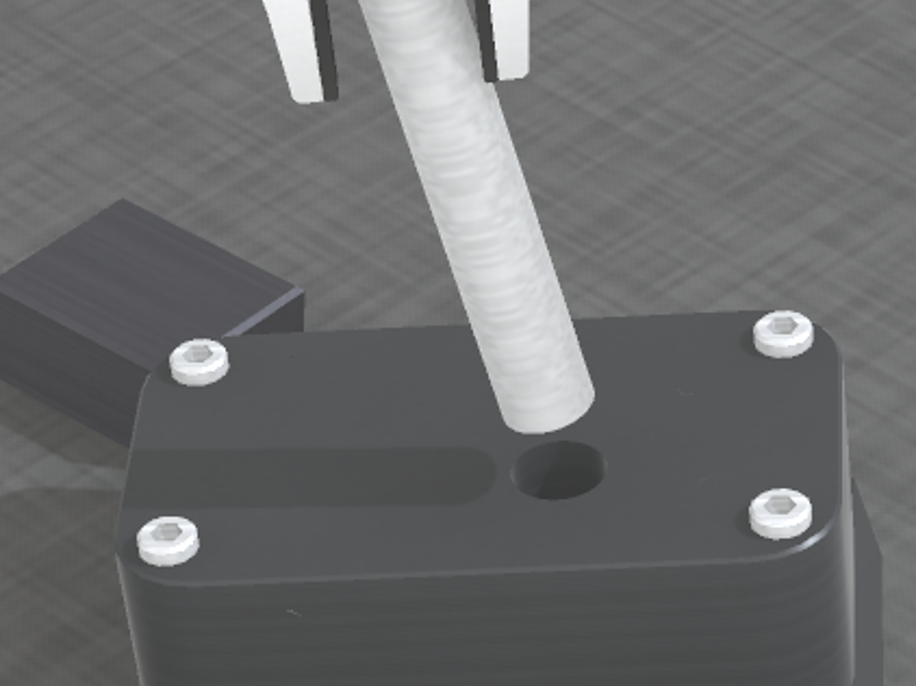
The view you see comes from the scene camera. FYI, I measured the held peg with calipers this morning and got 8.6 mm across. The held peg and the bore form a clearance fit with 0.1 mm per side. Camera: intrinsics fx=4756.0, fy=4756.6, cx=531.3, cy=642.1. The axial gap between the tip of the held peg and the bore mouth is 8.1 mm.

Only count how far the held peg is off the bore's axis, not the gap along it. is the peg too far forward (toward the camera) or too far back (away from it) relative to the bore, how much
too far forward, 1 mm
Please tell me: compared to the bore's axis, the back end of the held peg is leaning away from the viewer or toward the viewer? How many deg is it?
1° away
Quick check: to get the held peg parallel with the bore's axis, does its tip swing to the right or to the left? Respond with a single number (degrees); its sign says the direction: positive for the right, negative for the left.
-10
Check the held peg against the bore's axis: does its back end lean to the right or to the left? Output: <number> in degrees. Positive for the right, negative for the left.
-10
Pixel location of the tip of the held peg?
(548, 403)
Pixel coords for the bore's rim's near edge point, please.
(562, 499)
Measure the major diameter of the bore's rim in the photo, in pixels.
96
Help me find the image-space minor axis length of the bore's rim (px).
58
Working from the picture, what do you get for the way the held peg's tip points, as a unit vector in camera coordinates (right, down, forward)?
[0.27, 0.75, 0.60]
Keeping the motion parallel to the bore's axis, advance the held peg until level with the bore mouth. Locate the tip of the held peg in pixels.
(556, 475)
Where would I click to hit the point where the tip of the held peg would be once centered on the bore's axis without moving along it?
(550, 398)
